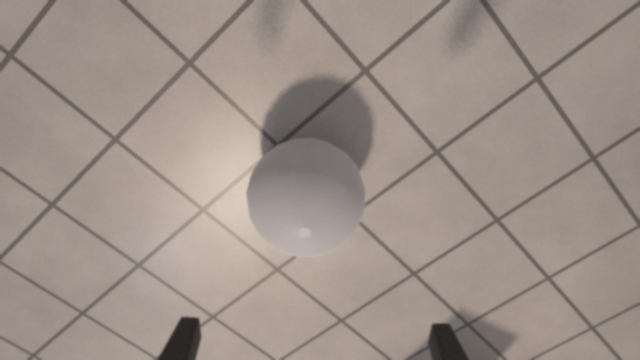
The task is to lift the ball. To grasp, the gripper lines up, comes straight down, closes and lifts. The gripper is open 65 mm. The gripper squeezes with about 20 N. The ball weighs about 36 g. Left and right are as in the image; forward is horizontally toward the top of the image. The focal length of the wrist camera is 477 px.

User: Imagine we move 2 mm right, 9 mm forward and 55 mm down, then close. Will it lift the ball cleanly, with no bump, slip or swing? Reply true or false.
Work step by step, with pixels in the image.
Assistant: Open fingertips: (233, 196) and (407, 201)
Their height above the table: 39 mm
Way in: clear.
The fingers overlap it by 8 mm from their tips.
They meet a corner or a slope.
That's too steep for friction to hold.
Answer: false

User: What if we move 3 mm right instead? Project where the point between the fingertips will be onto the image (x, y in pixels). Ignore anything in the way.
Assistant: (326, 329)

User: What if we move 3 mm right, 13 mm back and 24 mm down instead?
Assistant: (326, 302)

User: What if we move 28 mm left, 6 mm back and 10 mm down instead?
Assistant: (225, 318)

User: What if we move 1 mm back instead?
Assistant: (315, 331)

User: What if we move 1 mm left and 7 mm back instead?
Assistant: (313, 346)

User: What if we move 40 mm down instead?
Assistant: (316, 242)

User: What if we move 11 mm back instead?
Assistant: (315, 356)
